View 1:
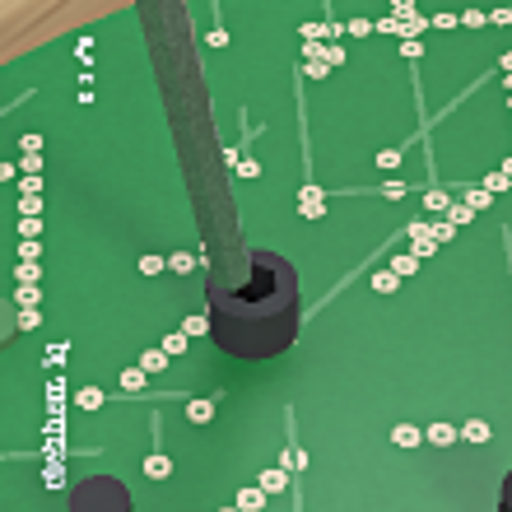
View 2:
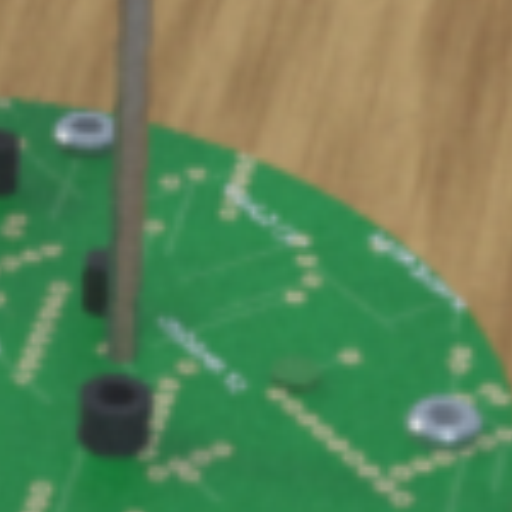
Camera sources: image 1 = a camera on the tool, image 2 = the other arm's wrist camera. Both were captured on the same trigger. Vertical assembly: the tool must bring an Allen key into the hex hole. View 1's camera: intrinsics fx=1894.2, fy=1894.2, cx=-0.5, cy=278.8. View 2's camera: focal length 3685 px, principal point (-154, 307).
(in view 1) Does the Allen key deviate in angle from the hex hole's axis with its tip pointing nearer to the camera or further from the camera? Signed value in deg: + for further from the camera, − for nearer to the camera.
10
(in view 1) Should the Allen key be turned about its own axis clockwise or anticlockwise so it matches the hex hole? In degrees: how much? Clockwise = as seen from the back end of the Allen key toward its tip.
Can't tell exactly from this view: probably between 15 deg clockwise and 18 deg anticlockwise. I'd look again from closer, or from another side.
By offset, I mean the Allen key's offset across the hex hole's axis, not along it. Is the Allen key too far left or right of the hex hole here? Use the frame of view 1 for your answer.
left
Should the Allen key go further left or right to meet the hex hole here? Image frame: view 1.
right
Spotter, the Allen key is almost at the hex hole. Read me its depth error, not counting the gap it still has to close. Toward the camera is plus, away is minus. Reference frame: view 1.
+1.5 mm
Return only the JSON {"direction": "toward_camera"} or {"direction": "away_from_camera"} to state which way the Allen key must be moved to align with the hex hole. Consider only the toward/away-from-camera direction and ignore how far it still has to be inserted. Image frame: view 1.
{"direction": "away_from_camera"}
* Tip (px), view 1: (232, 274)
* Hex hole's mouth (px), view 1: (251, 282)
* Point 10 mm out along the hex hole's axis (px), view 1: (248, 190)
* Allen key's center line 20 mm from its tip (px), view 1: (190, 115)
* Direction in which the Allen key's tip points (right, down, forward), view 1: [0.24, 0.51, 0.82]
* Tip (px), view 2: (121, 358)
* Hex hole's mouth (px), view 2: (116, 394)
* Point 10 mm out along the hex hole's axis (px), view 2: (119, 306)
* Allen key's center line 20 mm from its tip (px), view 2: (129, 159)
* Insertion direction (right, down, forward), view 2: [0.01, 0.83, 0.55]
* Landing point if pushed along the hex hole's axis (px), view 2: (120, 382)
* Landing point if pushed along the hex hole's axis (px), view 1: (233, 298)
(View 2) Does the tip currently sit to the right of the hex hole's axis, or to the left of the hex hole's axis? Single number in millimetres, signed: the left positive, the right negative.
-0.4
